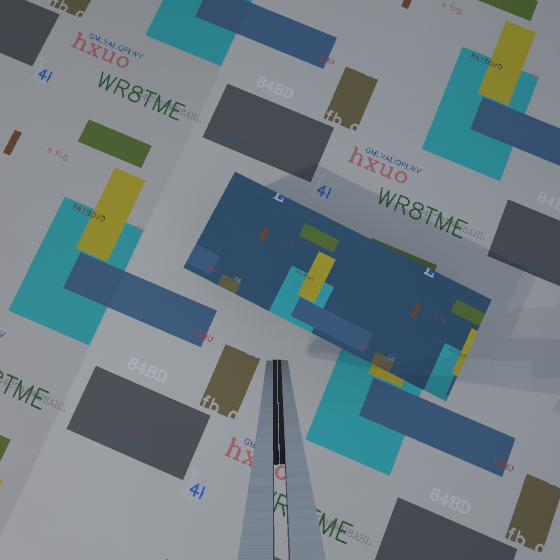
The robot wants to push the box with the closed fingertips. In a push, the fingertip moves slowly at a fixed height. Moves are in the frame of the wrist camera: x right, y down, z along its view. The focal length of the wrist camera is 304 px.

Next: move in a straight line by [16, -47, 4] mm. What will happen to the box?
It slides, and turns clockwise by about 30° (seen from above).

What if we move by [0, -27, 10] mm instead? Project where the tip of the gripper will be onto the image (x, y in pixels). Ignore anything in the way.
[277, 298]

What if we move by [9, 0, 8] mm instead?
[298, 360]
